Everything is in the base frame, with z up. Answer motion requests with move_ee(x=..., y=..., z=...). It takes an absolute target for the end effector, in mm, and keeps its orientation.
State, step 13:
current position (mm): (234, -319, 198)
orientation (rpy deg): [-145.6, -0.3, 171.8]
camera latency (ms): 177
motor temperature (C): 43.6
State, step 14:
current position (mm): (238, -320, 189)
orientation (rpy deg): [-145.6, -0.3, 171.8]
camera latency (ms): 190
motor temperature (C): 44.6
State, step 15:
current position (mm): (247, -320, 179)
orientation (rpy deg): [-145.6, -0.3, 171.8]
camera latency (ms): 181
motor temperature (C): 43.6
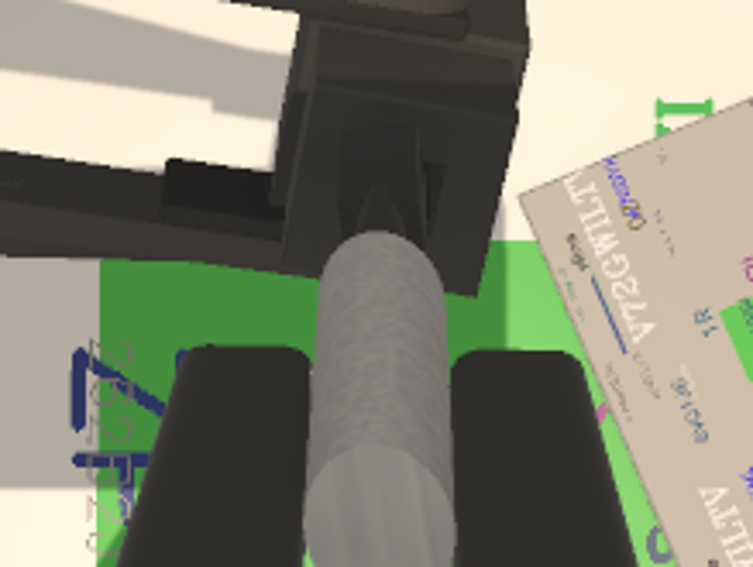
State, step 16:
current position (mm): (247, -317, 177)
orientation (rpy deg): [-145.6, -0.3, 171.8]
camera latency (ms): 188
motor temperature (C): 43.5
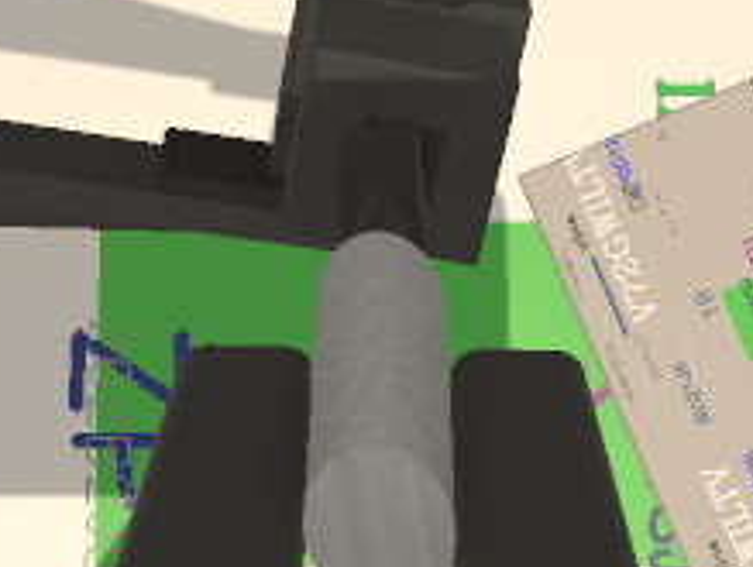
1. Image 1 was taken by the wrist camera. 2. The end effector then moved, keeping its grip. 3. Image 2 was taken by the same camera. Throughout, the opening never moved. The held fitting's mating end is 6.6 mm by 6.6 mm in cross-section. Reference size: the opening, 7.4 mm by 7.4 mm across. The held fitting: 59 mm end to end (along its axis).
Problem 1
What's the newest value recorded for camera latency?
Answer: 188 ms
